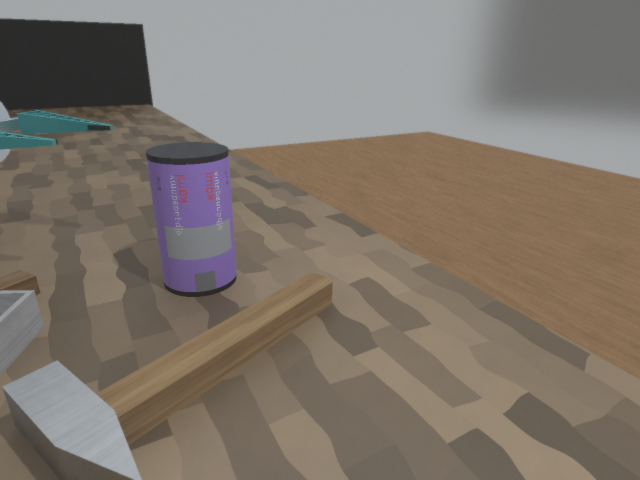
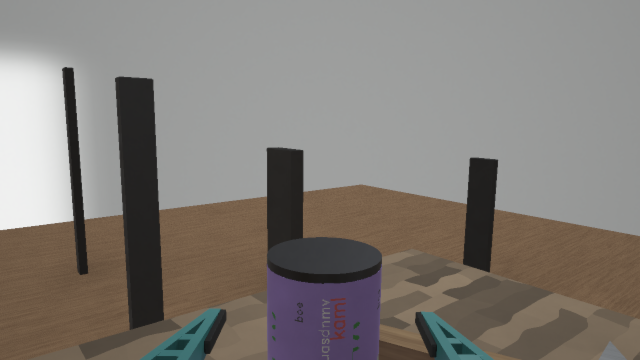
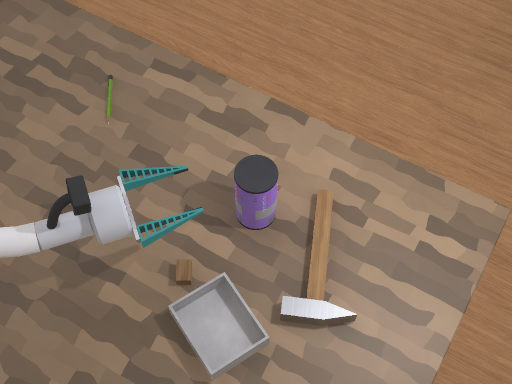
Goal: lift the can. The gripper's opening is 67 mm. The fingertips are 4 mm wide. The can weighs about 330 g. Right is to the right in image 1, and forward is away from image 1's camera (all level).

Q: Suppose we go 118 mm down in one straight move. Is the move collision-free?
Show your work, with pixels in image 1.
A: Path of the gripper's tip: (85, 134) to (109, 257)
Height above the table: 130 mm to 12 mm
After 92 mm, the body of the gripper hits the table at (15, 259).
Answer: No.
